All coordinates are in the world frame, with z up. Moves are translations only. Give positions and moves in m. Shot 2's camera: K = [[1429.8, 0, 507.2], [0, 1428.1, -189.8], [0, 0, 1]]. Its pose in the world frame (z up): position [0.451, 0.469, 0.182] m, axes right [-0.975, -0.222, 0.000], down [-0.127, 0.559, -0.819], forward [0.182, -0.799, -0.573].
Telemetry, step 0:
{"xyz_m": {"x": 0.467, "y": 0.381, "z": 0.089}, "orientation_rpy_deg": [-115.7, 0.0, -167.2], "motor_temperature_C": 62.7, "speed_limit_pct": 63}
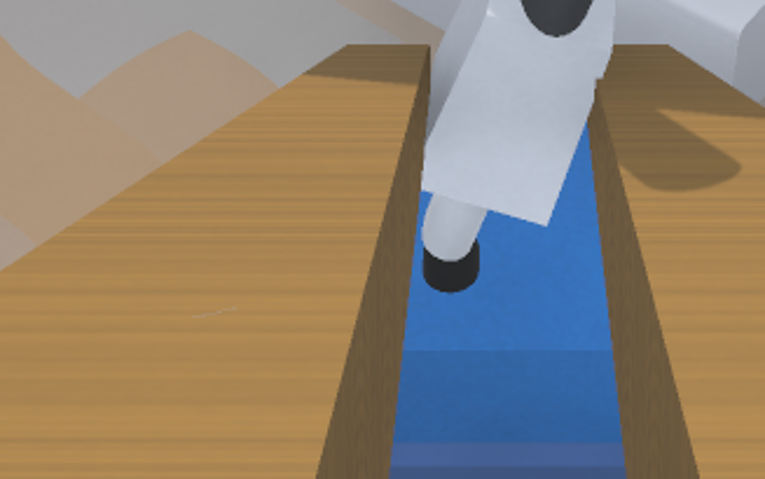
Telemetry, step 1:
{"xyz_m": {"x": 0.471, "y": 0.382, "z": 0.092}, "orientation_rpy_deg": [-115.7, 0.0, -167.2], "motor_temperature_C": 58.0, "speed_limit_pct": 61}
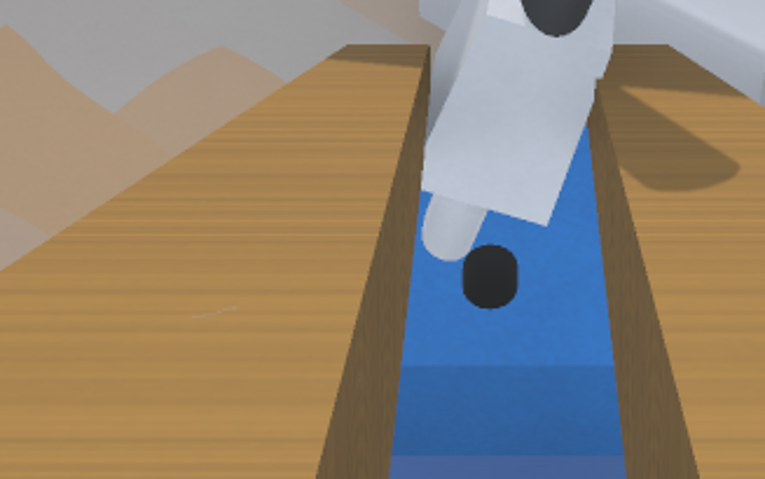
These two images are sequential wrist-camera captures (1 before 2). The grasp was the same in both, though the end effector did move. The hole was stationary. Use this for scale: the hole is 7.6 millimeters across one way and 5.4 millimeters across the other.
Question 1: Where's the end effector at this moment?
{"x": 0.471, "y": 0.382, "z": 0.092}
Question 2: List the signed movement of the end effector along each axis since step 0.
{"x": 0.004, "y": 0.001, "z": 0.003}
